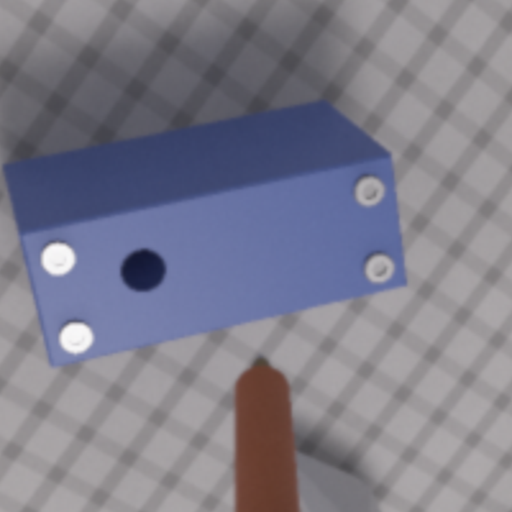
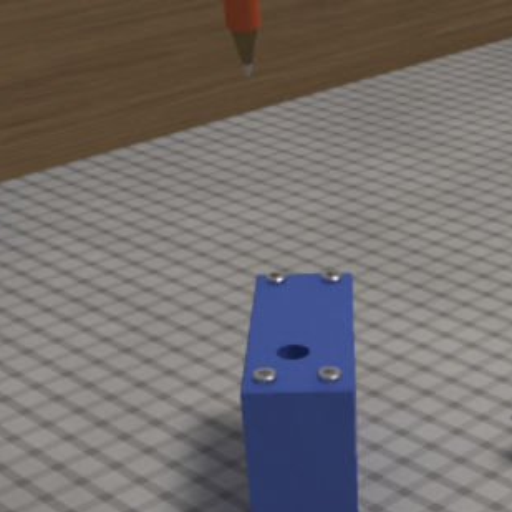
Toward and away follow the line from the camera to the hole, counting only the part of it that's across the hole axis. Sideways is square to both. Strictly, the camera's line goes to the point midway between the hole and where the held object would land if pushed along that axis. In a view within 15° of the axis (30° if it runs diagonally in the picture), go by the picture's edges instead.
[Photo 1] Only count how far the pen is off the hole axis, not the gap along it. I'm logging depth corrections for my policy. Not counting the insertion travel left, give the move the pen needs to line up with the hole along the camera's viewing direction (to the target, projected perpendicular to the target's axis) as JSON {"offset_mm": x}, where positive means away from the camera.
{"offset_mm": 4}
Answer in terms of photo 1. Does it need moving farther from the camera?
Yes.
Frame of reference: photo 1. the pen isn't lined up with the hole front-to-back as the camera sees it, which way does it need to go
back, away from the camera
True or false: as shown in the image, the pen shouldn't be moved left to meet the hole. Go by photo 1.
False
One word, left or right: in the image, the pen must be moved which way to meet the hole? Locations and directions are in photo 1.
left
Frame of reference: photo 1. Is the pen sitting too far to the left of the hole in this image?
No
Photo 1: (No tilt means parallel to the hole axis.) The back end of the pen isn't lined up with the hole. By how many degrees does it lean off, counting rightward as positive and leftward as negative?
-11°
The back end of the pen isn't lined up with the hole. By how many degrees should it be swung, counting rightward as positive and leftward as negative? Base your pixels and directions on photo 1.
+11°
